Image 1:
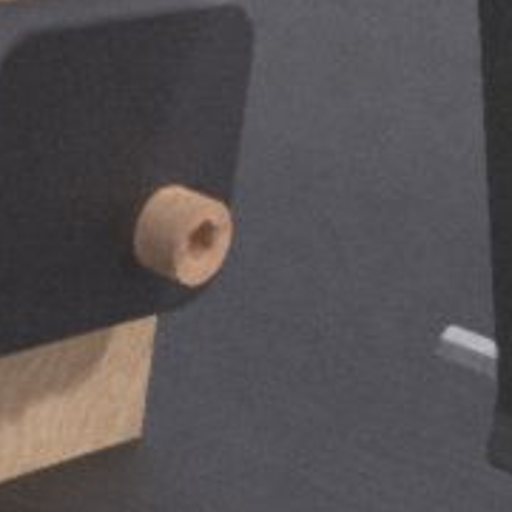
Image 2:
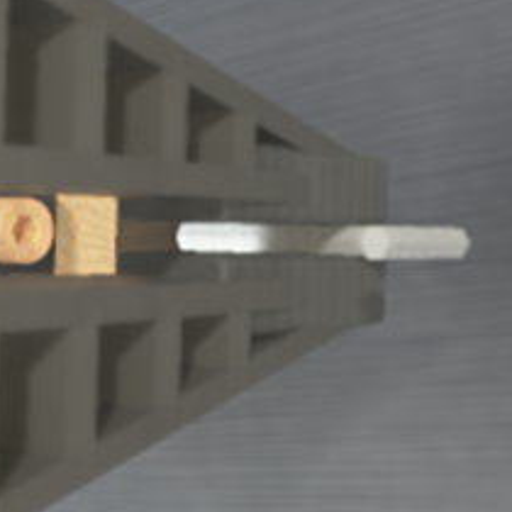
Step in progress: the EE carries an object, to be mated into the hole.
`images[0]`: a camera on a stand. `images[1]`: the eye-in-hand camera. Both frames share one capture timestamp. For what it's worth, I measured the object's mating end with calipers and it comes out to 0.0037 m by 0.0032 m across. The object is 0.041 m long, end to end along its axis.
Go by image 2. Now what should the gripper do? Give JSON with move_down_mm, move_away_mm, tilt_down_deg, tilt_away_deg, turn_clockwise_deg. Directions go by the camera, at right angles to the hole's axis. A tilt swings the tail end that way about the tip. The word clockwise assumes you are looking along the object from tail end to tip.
{"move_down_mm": 0.0, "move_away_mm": -0.1, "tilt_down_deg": 0, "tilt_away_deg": 0, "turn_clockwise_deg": 0}
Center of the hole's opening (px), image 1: [202, 243]
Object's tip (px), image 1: [446, 341]
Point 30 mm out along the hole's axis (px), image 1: [439, 337]
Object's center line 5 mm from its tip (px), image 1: [490, 358]
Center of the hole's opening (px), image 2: [26, 230]
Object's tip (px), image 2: [186, 236]
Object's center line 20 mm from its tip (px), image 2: [309, 239]
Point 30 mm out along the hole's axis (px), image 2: [180, 236]
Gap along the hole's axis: 30.9 mm
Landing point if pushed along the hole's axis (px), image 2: [27, 230]
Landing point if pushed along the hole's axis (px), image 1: [202, 244]
